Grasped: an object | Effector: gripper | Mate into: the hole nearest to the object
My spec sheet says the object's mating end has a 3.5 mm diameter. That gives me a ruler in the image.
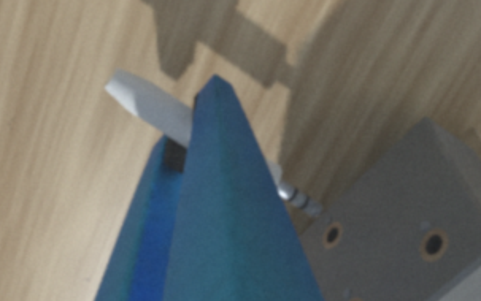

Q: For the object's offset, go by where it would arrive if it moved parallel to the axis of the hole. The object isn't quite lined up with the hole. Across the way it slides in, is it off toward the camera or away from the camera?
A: toward

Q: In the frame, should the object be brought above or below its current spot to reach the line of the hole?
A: Below

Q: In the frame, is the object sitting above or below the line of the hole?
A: Above
